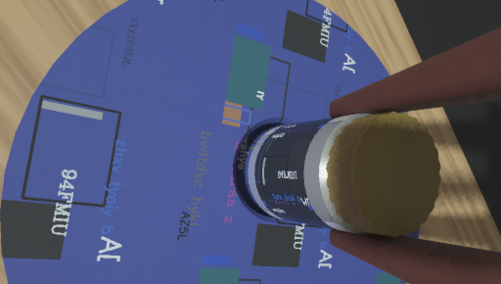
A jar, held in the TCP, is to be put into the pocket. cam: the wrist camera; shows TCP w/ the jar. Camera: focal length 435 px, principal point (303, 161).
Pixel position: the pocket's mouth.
(281, 170)

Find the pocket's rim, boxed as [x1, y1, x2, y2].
[237, 122, 319, 218]

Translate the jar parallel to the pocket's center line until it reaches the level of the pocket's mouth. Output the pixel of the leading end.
(281, 172)

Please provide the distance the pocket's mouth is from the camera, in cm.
18.6 cm

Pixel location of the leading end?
(288, 172)

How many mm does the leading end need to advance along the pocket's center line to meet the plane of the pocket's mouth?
5.3 mm

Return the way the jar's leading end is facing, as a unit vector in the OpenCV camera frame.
[-0.56, 0.01, 0.83]

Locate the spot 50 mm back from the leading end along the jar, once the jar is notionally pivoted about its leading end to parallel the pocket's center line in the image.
(370, 174)
